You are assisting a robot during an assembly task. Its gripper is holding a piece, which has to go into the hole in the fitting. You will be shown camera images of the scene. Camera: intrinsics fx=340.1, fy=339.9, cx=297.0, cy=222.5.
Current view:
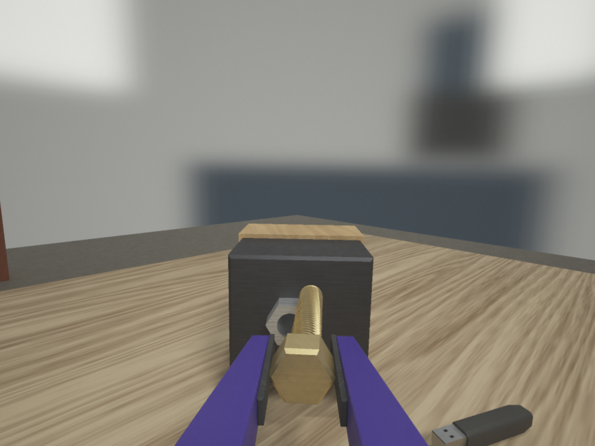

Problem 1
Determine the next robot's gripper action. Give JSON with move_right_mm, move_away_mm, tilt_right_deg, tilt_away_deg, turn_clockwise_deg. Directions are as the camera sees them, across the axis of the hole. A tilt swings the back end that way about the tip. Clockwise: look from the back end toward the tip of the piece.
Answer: {"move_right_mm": -8.8, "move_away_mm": 14.2, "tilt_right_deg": 4, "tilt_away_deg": 0, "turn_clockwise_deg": 0}

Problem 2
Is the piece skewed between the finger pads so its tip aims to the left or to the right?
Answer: right

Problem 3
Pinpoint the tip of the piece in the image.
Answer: [311, 295]

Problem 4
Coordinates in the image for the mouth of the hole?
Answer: [289, 325]

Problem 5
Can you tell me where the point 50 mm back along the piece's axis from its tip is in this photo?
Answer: [303, 361]

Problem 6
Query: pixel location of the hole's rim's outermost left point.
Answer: [276, 325]

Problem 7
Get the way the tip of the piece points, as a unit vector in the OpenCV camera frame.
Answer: [0.08, -0.16, 0.98]

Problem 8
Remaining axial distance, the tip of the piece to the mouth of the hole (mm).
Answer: 0.4 mm

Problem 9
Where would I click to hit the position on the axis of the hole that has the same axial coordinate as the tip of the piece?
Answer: [289, 326]

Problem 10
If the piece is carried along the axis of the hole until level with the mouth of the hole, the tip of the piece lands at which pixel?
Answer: [311, 295]

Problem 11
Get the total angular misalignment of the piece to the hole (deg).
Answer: 4 degrees
